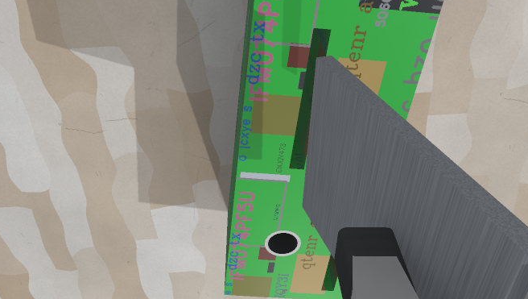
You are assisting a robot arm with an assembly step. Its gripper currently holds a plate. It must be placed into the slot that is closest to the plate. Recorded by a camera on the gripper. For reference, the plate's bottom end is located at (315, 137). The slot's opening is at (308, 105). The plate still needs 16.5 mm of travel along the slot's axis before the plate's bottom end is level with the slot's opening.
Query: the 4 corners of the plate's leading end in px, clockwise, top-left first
(315, 57), (331, 55), (314, 203), (301, 205)

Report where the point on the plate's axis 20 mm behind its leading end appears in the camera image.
(355, 188)

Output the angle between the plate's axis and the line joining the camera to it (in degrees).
44

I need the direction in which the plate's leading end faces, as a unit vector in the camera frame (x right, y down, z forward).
[-0.31, -0.49, 0.82]

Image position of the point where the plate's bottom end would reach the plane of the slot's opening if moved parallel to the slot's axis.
(307, 104)

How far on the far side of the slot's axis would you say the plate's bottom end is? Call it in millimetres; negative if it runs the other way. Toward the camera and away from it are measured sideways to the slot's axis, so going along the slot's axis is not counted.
0

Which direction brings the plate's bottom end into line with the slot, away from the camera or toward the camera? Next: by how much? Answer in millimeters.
0 mm

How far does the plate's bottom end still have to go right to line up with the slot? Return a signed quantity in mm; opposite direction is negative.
0

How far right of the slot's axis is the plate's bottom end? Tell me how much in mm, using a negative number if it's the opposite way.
0

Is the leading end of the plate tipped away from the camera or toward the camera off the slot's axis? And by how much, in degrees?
6° toward

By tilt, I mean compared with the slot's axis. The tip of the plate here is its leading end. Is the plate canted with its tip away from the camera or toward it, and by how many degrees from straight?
Tip toward the camera, 6°

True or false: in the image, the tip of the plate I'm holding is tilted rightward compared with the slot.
False

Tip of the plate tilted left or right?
Left

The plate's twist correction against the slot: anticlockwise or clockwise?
The twist correction is clockwise.

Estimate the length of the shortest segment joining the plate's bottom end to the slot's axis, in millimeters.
0
